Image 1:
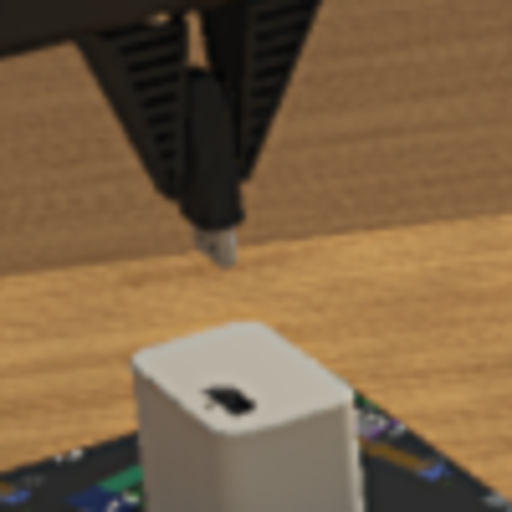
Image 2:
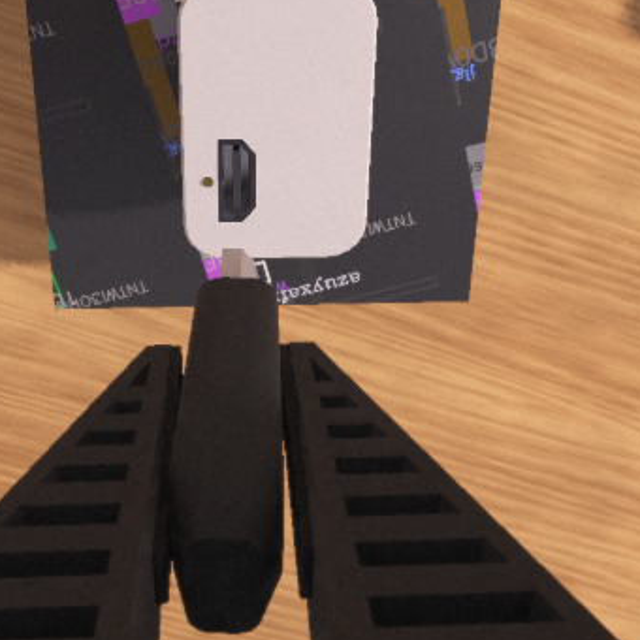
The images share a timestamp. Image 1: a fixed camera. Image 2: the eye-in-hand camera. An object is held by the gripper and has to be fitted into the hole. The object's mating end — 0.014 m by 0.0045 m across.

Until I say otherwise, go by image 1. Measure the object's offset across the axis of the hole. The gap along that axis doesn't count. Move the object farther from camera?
Yes
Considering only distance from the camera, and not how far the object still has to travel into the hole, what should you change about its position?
Move it farther from the camera
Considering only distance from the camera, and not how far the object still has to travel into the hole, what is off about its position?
It is too close to the camera
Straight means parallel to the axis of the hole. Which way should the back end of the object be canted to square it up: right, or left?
It should be canted right.
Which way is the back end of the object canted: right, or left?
It's canted left.
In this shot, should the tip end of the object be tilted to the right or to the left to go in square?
It should be tilted to the left.
